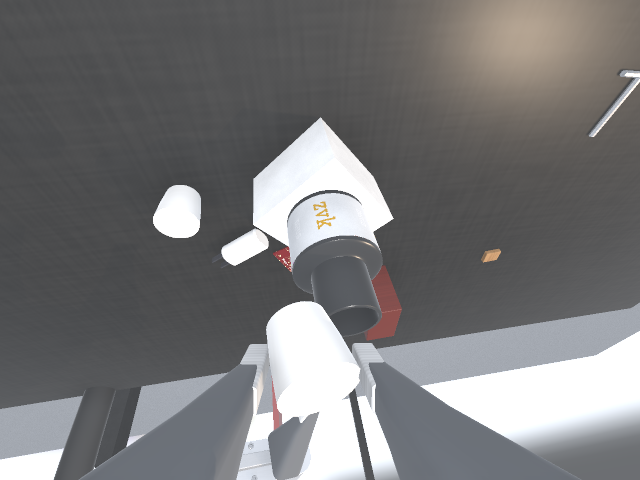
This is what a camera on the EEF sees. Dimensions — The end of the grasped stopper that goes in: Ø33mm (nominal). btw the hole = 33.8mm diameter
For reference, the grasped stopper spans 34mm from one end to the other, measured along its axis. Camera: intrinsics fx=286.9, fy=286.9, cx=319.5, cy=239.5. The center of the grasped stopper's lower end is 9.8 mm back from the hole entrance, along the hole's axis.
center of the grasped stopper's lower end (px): (296, 323)
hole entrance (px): (350, 322)
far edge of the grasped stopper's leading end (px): (302, 339)
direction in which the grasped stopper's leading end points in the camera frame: [-0.35, -0.56, 0.75]
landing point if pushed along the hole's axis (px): (294, 305)
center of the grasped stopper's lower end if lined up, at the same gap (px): (354, 338)
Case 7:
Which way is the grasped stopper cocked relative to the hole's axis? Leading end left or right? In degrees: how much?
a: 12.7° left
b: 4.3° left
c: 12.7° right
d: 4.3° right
a
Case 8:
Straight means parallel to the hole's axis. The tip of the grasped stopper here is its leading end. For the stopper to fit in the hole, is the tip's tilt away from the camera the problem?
Yes
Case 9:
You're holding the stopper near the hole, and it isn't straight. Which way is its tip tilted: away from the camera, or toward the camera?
away
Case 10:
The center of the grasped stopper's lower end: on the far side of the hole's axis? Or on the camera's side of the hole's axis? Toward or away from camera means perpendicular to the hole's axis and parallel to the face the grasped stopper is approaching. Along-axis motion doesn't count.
camera's side
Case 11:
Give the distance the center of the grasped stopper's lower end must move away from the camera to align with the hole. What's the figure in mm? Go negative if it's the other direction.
30.7
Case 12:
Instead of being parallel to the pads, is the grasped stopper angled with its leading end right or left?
left
